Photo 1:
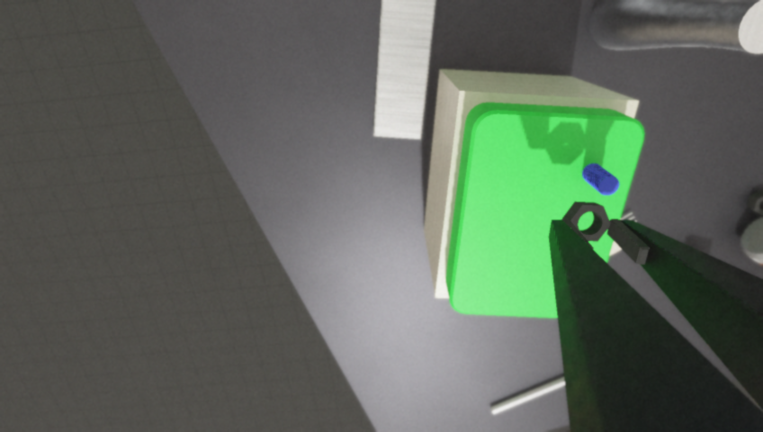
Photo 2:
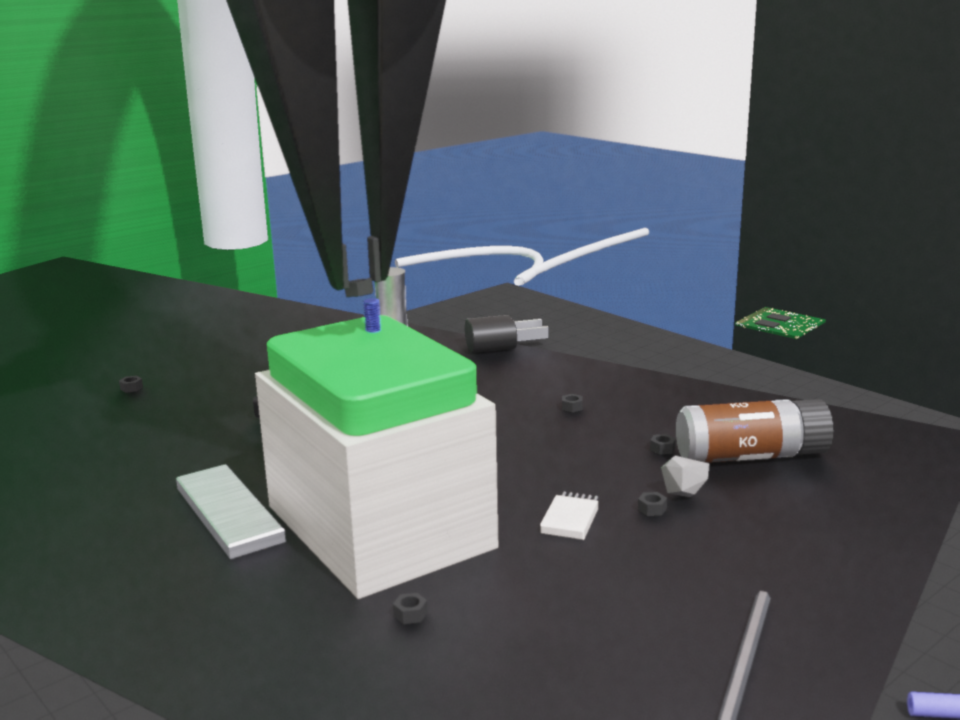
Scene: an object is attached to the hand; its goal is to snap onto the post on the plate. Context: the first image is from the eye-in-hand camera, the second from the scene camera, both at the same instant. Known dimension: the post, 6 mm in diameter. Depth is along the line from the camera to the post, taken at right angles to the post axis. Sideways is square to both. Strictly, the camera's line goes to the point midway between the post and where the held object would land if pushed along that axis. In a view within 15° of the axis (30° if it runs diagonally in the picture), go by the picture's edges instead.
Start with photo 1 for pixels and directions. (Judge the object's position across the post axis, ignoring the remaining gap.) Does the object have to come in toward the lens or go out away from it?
out
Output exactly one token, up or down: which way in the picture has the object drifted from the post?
down
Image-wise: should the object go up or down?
Up
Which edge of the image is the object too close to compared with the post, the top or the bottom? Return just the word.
bottom
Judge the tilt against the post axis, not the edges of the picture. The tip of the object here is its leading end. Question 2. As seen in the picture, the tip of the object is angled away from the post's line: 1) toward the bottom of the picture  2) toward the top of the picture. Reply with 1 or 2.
1
